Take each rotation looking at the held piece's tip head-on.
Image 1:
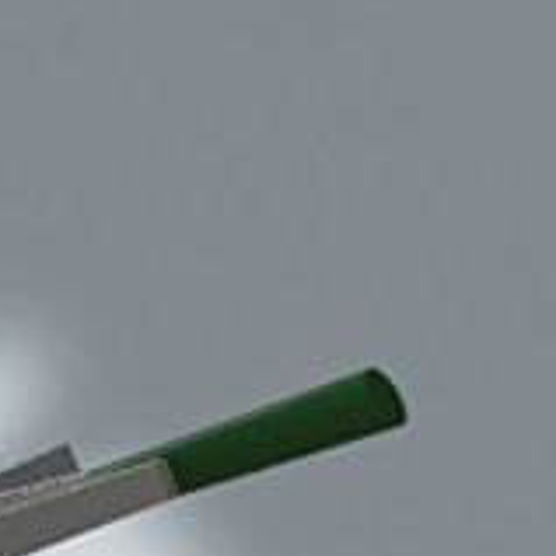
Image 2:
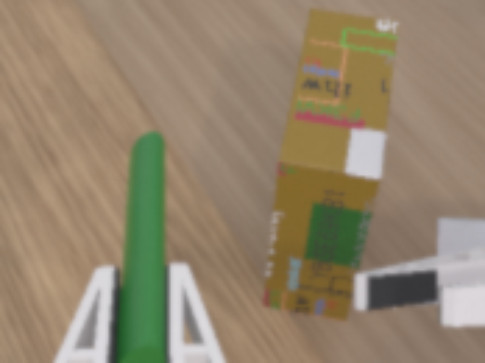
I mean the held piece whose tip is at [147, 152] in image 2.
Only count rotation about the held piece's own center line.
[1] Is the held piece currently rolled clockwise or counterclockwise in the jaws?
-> counterclockwise
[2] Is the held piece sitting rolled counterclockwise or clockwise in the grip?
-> counterclockwise
